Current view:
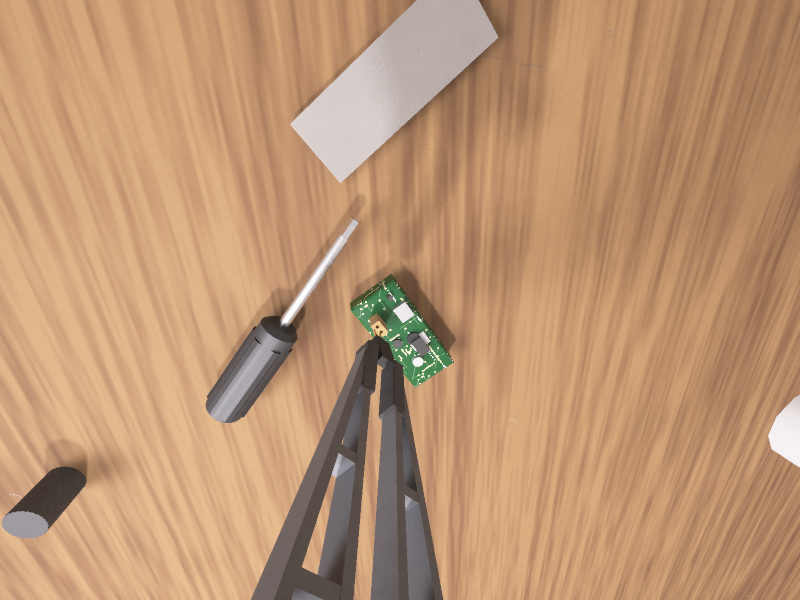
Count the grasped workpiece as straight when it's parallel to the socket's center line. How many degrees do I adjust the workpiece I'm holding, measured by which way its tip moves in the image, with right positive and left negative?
2.1°
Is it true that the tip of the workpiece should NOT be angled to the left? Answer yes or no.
yes
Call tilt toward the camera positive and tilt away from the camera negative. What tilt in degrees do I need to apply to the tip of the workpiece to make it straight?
-4.3°
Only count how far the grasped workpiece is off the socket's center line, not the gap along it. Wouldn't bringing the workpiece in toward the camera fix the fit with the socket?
No
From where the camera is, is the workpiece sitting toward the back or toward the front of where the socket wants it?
front
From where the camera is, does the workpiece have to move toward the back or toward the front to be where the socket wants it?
back
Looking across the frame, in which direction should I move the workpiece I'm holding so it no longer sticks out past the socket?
To the right.
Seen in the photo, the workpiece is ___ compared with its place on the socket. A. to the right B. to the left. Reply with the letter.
B
